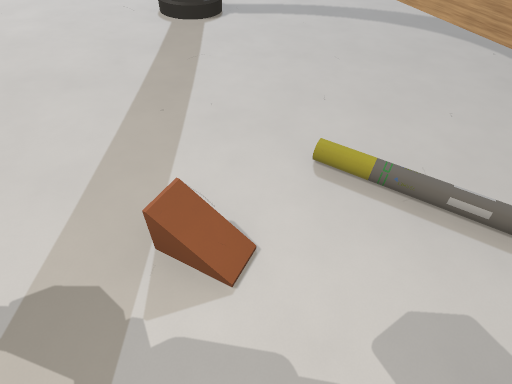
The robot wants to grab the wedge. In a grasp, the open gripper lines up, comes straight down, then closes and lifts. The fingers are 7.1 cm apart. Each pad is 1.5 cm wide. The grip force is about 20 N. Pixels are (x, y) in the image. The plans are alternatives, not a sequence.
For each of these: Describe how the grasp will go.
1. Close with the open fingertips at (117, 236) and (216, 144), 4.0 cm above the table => The fingers miss it, and close on air.
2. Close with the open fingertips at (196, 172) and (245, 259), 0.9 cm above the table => It slips out of the fingers as they lift.
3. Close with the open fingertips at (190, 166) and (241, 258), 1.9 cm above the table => It slips out of the fingers as they lift.
